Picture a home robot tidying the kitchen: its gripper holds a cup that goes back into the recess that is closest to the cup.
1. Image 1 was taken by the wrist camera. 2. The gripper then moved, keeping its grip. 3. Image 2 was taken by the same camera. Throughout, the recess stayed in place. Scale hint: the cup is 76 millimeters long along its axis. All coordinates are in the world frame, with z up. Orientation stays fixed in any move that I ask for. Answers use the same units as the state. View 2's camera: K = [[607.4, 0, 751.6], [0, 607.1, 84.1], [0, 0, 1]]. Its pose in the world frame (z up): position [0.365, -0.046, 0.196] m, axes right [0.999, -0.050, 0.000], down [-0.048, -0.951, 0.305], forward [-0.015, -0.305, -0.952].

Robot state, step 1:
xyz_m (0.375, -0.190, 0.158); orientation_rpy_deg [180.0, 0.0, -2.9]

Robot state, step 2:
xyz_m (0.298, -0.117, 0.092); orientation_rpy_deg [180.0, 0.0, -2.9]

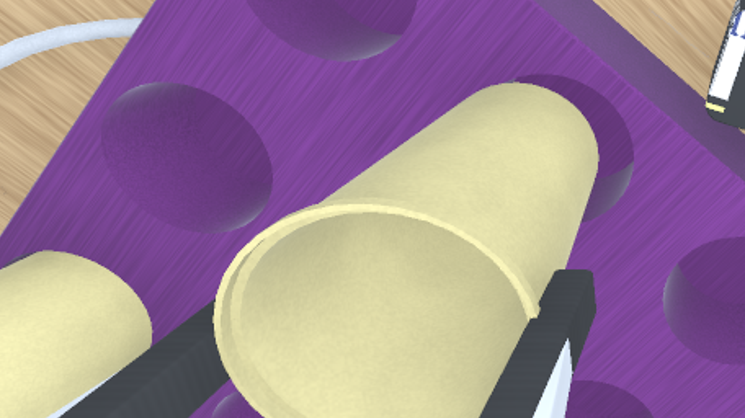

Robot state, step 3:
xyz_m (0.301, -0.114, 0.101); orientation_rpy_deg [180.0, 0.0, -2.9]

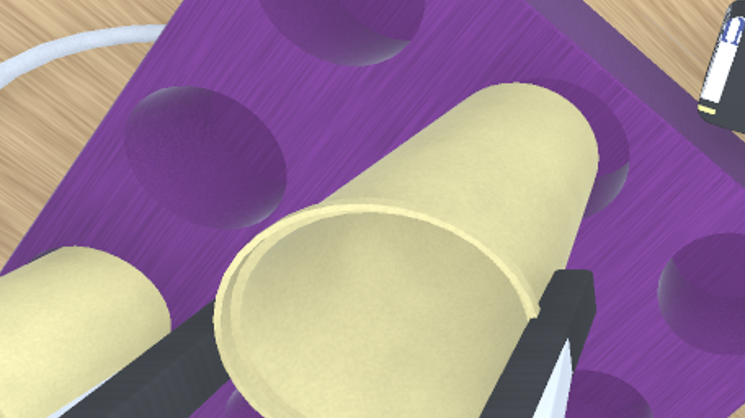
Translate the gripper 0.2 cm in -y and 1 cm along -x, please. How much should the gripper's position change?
(-0.010, -0.002, 0.000)
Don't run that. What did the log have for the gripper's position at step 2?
(0.298, -0.117, 0.092)
